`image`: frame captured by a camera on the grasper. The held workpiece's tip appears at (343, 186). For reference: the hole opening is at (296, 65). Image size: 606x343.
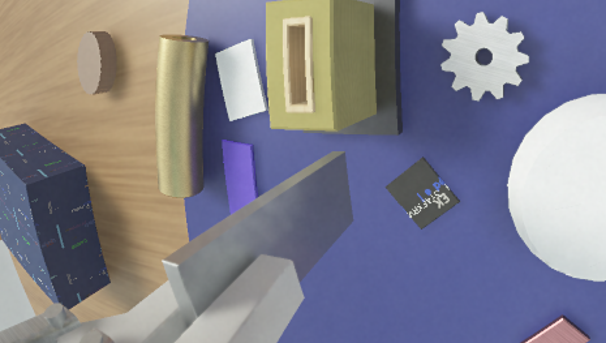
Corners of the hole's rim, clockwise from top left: (287, 25), (303, 24), (306, 105), (290, 105)
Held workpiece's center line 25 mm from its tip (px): (306, 218)
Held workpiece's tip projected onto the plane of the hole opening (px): (343, 186)
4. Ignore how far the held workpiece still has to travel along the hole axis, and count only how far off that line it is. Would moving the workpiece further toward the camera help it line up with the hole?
No
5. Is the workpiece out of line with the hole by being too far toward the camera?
Yes
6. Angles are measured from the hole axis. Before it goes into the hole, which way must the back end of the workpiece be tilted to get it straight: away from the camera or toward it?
The back end must be tilted 2° away from the camera.
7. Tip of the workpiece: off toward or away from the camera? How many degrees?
Away, 2°
